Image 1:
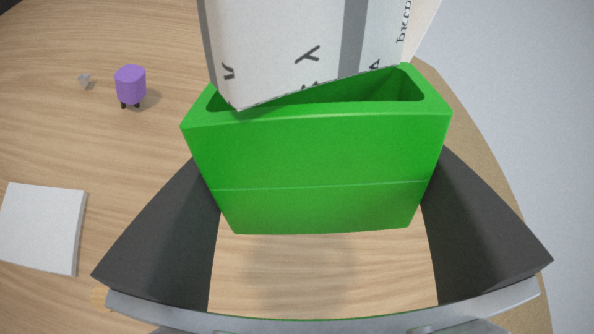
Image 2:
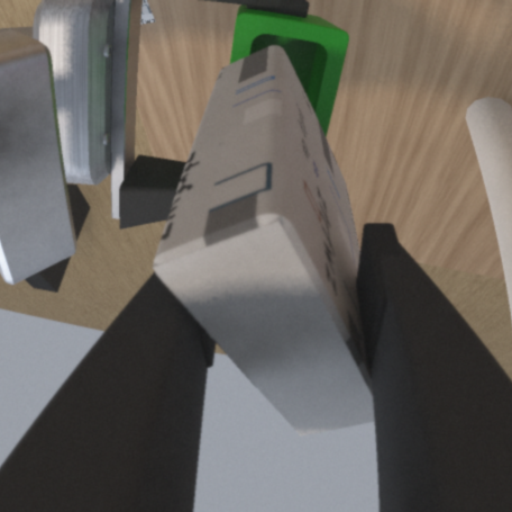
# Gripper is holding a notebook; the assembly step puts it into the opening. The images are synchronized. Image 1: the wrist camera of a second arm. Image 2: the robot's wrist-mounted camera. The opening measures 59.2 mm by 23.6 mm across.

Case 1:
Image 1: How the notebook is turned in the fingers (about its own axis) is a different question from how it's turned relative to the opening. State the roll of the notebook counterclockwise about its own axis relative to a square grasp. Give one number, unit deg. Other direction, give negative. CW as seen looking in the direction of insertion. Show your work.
Across its leading end, its midline runs from [221, 94] to [377, 53]
Square in the fingers, that would run from [216, 76] to [398, 66]
So it's rolled about 23° counterclockwise
Answer: 23
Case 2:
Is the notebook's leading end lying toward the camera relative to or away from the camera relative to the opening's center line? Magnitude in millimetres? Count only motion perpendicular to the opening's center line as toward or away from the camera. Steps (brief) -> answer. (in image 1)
Image 1: leading end at [314, 66], opening at [314, 83]
Image 2: leading end at [287, 132], opening at [275, 125]
Let g be the gap along the axis, d the offset away from image 1's camera, and s the offset to the right in image 1
s ≈ 0.5 mm
In image 1 it looks 4.7 mm out along the axis: 0.91 g + 0.42 d = 4.7
In image 2 it looks 3.3 mm across the axis (right is positive): 0.94 d - 0.35 s = 3.3
Solving: g = 3.5 mm, d = 3.7 mm
Answer: 3.7 mm away
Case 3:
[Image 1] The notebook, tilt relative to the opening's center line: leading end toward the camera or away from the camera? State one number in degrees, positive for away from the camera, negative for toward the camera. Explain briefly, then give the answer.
Leading end at [314, 66]
10 mm back along its center line: [316, 34]
If it were straight, that would be at [312, 33]
The difference has a component of 0.4 px toward the camera
At about 0.81 px/mm, that's 0.4 / 0.81 = 0.5 mm
Its back end leans asin(0.5 / 10) = 3° that way, so its leading end points away from the camera
Answer: 3
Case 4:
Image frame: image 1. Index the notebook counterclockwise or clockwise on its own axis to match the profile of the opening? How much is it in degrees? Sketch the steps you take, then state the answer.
Across its leading end, its midline runs from [221, 94] to [377, 53]
Matched to the opening, that would run from [219, 68] to [405, 75]
So it's rolled about 35° counterclockwise
Answer: 35 degrees clockwise
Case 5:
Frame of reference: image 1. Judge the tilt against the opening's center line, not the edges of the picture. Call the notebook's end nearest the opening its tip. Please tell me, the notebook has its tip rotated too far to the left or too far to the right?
Too far to the left.
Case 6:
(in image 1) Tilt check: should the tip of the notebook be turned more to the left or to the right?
right
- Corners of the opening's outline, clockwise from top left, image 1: [225, 77], [401, 67], [429, 101], [201, 114]
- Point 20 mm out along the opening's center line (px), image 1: [308, 12]
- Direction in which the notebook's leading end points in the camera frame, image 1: [-0.01, 0.68, 0.73]
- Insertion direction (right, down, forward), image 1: [0.10, 0.71, 0.69]
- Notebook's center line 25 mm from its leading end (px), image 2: [289, 170]
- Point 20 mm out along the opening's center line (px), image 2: [280, 147]
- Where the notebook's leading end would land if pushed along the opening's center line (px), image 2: [286, 128]
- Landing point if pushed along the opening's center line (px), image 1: [315, 77]
